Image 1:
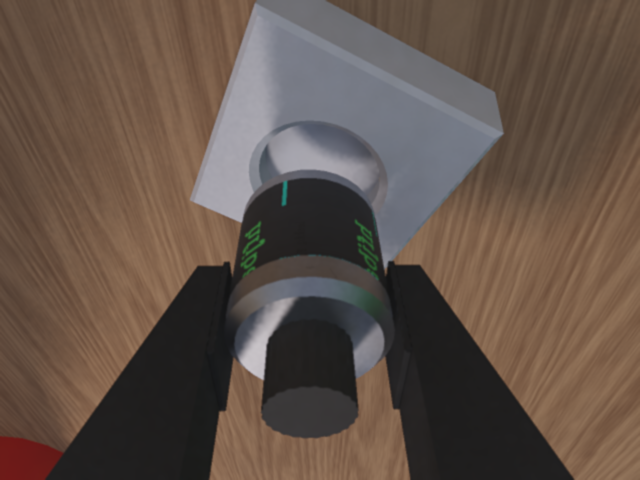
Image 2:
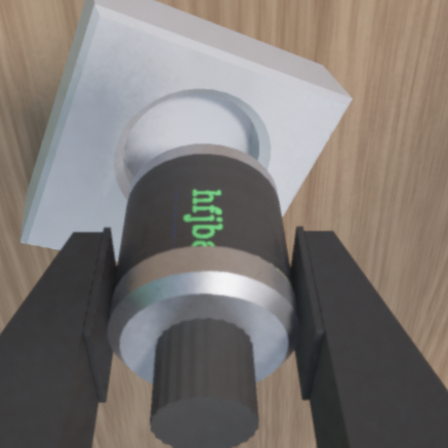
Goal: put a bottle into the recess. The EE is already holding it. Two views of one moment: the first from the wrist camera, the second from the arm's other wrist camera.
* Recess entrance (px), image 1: (317, 183)
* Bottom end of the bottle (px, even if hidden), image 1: (309, 220)
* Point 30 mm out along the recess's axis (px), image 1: (292, 275)
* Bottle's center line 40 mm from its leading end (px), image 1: (309, 377)
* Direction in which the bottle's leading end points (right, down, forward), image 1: [-0.02, -0.64, 0.76]
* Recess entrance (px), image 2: (194, 162)
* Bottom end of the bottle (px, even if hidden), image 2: (203, 199)
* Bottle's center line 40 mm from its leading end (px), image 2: (204, 383)
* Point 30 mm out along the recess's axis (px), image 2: (223, 254)
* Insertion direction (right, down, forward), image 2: [-0.20, -0.58, 0.79]
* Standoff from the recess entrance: 13 mm
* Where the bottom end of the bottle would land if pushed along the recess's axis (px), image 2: (192, 162)
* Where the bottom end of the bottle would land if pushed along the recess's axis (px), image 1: (318, 183)
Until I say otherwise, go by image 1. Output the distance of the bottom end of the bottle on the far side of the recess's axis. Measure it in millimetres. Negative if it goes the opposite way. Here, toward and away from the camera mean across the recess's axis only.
0
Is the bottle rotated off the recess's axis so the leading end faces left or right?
Left
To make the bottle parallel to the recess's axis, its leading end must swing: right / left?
Right
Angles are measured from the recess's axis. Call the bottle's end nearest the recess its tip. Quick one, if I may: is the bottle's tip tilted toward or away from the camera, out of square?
Away
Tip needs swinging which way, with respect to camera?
Toward the camera.
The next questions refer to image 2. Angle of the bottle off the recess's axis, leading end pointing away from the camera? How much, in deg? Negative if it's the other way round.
-1.6
